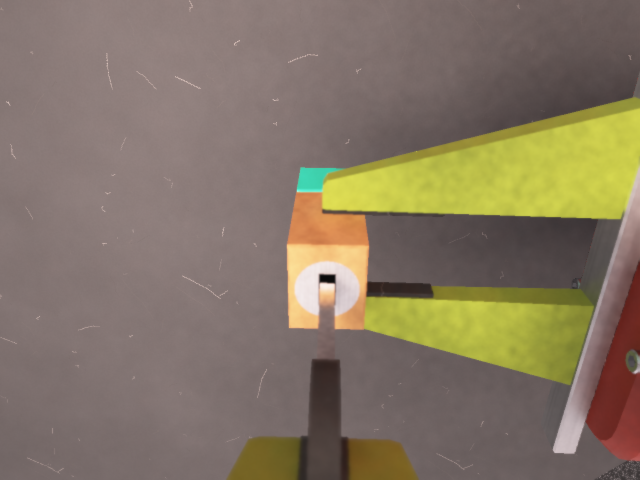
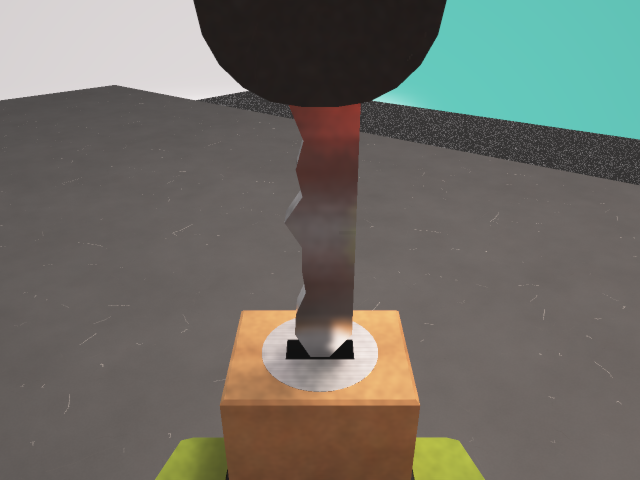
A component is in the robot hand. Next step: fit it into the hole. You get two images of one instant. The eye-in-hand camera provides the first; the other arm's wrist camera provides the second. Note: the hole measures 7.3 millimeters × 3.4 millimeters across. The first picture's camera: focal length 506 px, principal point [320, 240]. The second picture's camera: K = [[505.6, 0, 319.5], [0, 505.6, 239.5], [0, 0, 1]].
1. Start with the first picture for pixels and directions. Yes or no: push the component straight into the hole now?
Yes. It's lined up and straight, so push it straight in.
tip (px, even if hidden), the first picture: [327, 290]
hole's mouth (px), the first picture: [327, 289]
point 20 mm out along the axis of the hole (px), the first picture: [325, 357]
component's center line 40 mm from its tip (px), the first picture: [323, 463]
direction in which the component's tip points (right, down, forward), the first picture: [0.02, -0.45, 0.89]
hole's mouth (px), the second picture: [319, 349]
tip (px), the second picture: [319, 348]
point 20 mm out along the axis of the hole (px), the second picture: [319, 176]
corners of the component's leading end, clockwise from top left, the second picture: [311, 340], [328, 340], [329, 356], [310, 356]
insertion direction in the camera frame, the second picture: [0.00, 0.88, 0.47]
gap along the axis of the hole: 0.1 mm
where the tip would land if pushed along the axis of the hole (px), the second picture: [319, 349]
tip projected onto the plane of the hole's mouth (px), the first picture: [327, 289]
